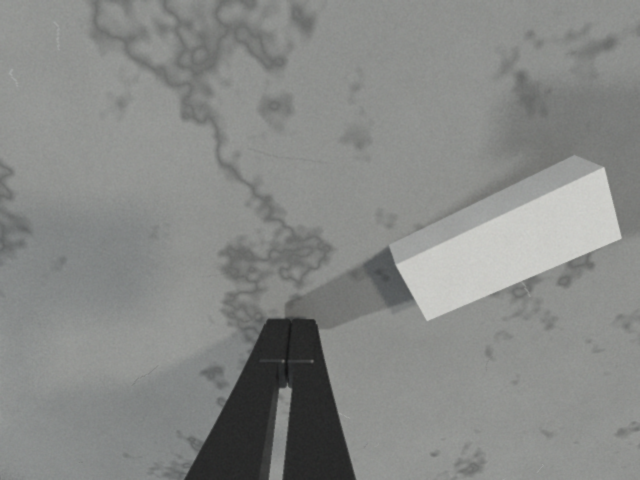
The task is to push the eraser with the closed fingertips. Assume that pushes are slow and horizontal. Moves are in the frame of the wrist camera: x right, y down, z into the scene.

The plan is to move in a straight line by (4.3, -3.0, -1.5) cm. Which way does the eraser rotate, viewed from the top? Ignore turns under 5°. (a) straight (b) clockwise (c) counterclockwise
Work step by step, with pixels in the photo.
The push goes from (291, 331) to (424, 246).
In the photo, it goes mostly right.
The center of mass is at (497, 241).
The push's line passes above the center of mass.
Pushing right, above the center of mass, turns it clockwise.
Answer: b
